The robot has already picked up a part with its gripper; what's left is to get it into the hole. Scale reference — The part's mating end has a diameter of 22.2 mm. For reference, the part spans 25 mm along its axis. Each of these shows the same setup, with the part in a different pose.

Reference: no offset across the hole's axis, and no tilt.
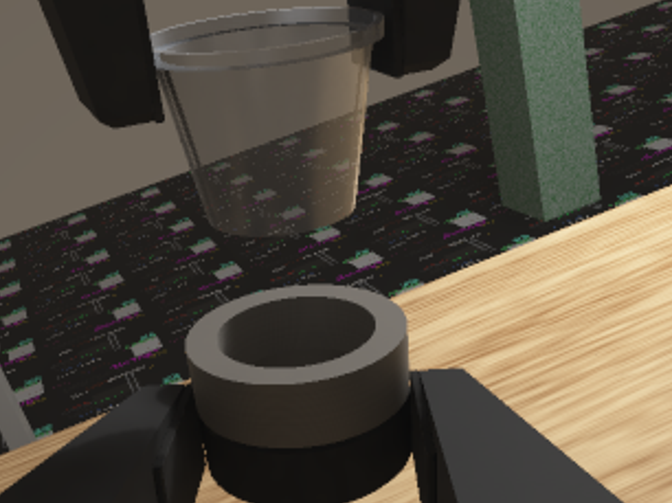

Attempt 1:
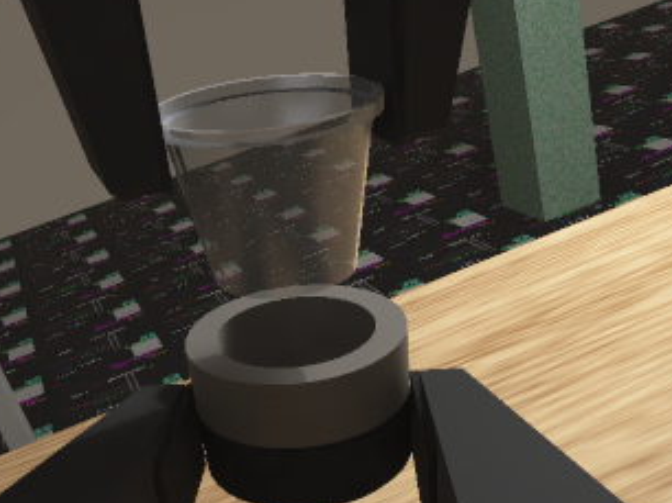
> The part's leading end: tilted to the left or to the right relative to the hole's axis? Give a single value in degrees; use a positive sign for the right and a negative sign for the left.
0

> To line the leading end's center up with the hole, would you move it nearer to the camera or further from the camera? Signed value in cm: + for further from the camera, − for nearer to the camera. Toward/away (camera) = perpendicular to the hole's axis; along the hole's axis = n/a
+0.02
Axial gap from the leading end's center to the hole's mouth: 1.06 cm

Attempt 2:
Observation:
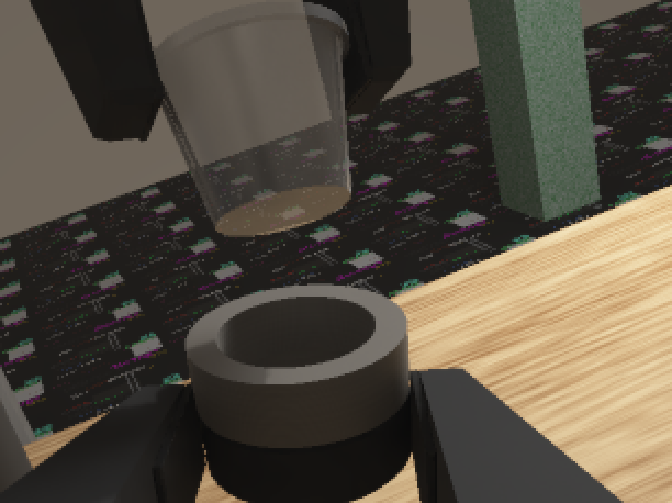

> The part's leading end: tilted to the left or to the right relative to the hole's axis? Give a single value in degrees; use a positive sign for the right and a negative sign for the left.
+7

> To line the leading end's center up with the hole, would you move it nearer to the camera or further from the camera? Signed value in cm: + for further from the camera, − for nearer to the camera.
-0.74
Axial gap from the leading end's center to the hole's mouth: 1.71 cm

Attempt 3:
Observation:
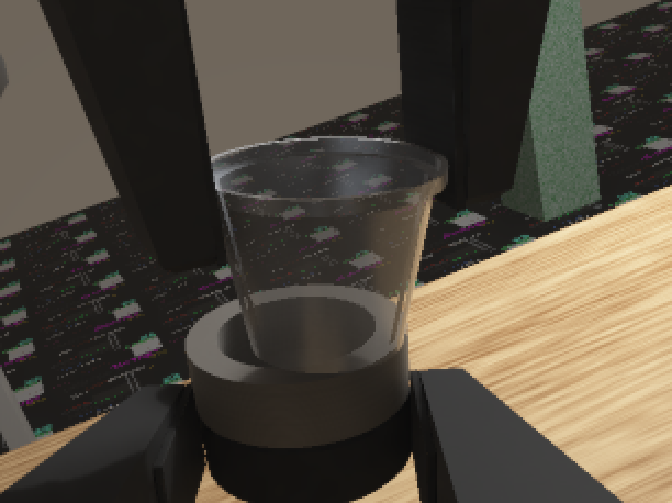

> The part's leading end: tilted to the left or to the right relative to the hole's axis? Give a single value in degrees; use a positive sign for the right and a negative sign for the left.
-4

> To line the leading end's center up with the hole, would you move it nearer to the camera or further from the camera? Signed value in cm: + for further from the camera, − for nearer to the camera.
+1.40
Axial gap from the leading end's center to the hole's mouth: 0.44 cm

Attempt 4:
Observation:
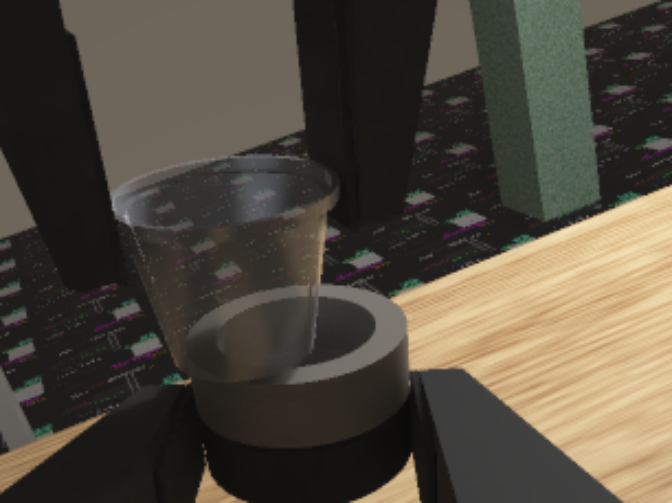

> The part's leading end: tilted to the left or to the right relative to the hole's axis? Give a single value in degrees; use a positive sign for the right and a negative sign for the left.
-1

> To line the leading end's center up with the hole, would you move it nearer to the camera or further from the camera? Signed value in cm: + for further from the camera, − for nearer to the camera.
+0.46
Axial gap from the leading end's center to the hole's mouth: 0.03 cm

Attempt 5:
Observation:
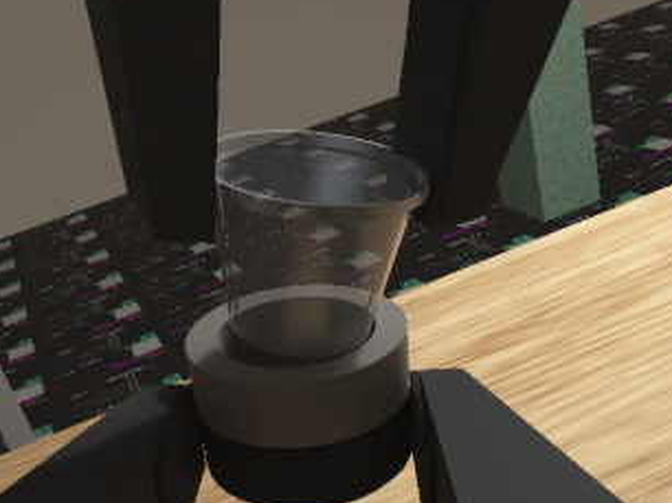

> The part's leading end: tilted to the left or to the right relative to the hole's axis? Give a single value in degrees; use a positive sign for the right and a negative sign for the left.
-10

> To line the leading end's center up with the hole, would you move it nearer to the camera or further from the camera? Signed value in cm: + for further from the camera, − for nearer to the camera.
+0.23
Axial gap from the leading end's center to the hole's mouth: 0.22 cm

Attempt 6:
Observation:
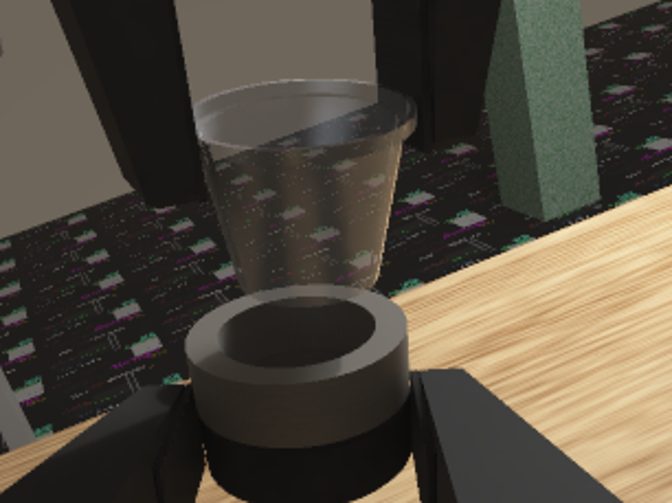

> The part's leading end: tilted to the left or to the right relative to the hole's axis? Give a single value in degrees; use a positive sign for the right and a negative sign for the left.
-2

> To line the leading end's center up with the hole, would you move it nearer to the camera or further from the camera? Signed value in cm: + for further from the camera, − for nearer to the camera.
-0.11
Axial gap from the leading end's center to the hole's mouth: 0.88 cm

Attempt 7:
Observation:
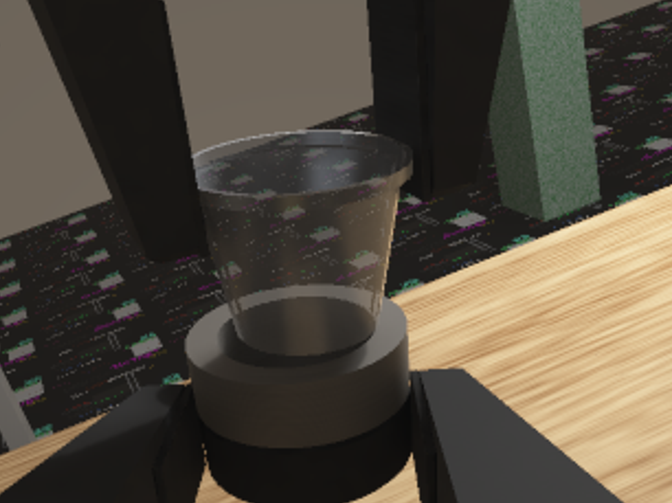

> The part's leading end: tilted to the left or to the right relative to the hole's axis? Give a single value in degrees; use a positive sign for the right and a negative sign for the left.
-2

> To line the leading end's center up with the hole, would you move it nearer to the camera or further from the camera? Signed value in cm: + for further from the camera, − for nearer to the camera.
+0.45
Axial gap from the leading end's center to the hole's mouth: 0.30 cm
